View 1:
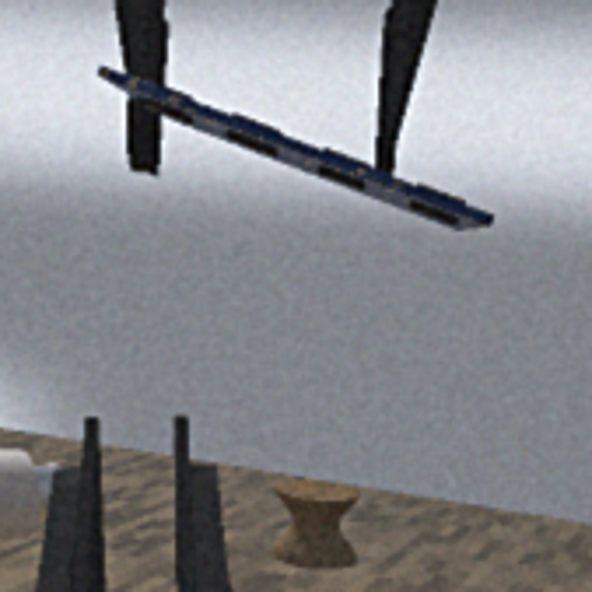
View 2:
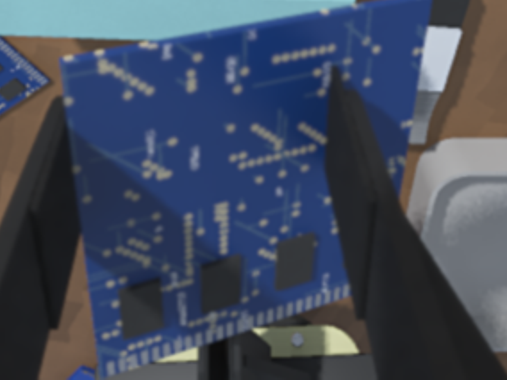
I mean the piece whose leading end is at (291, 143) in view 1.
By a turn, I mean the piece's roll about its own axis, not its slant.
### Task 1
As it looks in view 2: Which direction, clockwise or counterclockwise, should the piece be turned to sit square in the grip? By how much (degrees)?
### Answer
clockwise, 17.9 degrees
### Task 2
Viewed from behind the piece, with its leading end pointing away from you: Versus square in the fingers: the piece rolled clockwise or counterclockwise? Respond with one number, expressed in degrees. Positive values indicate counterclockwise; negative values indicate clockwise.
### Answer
17.9
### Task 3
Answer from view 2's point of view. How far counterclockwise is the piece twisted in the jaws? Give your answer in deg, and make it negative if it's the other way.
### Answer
17.9
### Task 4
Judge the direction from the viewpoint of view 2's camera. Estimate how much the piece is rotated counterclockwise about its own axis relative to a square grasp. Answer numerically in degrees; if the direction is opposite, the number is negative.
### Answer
17.9
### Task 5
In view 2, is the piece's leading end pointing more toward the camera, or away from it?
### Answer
away
